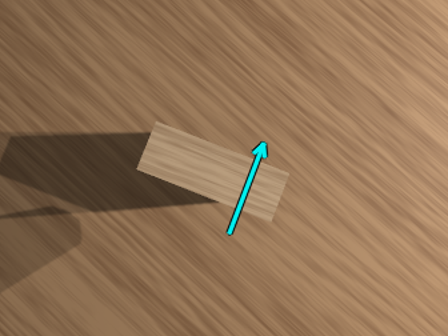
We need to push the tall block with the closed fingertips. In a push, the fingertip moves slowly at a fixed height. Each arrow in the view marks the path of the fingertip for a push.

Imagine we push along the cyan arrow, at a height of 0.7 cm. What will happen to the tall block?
It slides, and turns counterclockwise by about 50° (seen from above).
